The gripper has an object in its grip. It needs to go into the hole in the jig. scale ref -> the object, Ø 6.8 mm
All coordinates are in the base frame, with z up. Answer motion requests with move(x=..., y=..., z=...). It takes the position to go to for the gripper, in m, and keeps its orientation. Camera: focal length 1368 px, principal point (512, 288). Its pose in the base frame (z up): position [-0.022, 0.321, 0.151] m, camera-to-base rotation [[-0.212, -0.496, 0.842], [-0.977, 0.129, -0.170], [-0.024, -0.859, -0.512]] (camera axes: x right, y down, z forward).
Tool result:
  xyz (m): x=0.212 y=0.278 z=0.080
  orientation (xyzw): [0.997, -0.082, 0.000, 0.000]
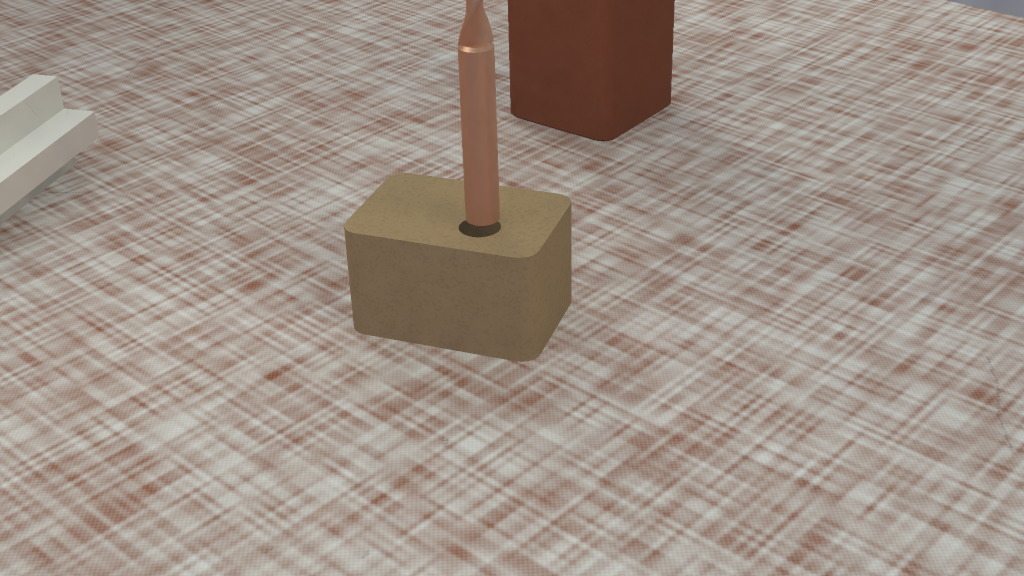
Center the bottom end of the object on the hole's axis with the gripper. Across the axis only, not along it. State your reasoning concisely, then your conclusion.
Now at x=0.212 y=0.278 z=0.080
Move by x=0.000 y=0.001 z=0.000
x: 0.212 + 0.000 = 0.212
y: 0.278 + 0.001 = 0.279
z: 0.080 + 0.000 = 0.080
Final answer: move(x=0.212, y=0.279, z=0.080)
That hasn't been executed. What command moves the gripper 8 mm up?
move(x=0.212, y=0.278, z=0.088)
